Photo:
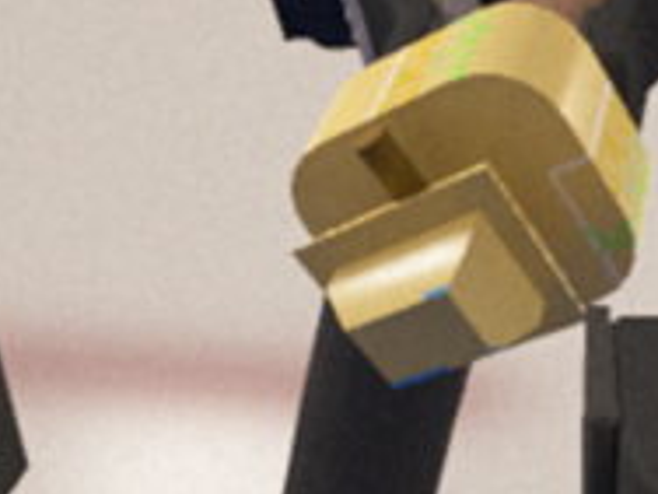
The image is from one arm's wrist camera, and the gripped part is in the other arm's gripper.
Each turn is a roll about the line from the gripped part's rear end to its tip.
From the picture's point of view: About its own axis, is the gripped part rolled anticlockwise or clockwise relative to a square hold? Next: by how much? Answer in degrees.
Anticlockwise, 21 degrees

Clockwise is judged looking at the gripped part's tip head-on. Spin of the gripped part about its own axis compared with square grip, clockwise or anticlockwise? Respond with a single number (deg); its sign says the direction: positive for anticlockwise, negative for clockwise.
21

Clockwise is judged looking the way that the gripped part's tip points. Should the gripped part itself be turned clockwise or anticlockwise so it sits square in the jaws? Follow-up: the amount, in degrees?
Anticlockwise, 21 degrees
